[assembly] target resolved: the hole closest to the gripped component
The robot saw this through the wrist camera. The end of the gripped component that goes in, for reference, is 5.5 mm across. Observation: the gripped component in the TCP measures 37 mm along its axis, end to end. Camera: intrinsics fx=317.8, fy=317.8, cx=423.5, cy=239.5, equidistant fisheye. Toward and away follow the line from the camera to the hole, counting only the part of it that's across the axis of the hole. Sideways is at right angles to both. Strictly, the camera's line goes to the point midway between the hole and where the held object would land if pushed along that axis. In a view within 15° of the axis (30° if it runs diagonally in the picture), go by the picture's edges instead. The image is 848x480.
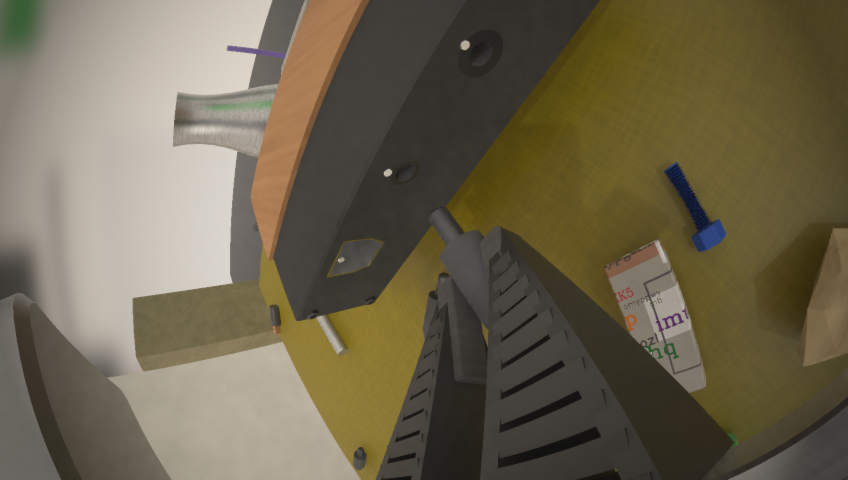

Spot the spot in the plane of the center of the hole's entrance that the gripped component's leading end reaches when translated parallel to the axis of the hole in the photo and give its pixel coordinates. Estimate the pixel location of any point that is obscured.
[414, 182]

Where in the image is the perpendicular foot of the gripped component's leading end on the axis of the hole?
[428, 204]

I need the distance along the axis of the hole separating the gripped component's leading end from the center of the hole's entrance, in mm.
11 mm

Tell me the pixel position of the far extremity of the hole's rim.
[409, 178]

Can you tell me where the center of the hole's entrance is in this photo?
[405, 173]

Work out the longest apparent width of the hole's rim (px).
23 px

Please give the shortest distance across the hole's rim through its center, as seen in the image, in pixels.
13 px

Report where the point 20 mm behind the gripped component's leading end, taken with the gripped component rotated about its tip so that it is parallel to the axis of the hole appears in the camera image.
[481, 276]

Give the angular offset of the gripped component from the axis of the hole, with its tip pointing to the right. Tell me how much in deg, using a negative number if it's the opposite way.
0

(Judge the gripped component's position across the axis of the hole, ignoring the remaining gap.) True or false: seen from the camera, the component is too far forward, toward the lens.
False

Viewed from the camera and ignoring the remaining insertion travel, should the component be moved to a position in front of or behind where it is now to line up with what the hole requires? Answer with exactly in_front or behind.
in_front

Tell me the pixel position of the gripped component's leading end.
[436, 212]

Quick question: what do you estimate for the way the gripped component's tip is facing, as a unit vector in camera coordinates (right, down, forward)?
[-0.50, -0.76, 0.42]

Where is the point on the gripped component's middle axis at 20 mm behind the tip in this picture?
[481, 276]

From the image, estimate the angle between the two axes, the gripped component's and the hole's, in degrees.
0°
